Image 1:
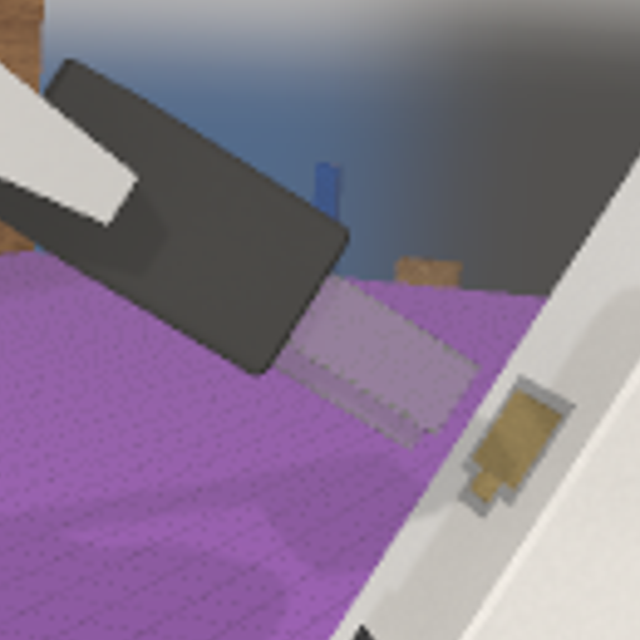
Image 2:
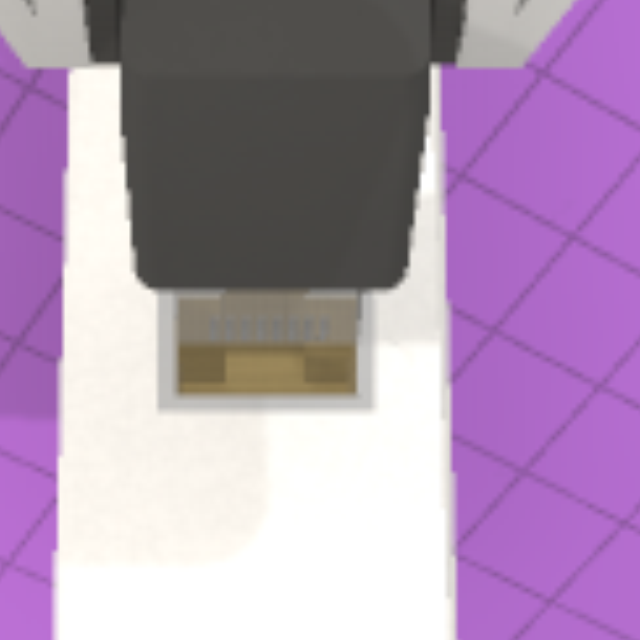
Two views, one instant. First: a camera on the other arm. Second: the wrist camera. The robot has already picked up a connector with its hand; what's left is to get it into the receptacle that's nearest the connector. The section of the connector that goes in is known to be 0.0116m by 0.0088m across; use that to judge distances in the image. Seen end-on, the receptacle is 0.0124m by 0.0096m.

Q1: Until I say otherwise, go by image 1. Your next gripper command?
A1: It's lined up and straight, so guide it straight in.
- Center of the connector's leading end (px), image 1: [441, 390]
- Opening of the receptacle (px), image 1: [516, 438]
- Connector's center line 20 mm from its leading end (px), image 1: [238, 263]
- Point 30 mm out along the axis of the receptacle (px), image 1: [216, 248]
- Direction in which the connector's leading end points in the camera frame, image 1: [0.81, 0.48, 0.33]
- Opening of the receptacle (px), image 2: [266, 346]
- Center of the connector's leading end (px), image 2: [268, 297]
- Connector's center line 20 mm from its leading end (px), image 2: [271, 151]
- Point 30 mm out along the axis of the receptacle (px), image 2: [270, 134]
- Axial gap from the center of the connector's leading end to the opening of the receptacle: 7.8 mm
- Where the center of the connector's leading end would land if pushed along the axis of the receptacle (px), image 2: [267, 346]
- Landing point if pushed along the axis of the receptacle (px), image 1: [515, 437]
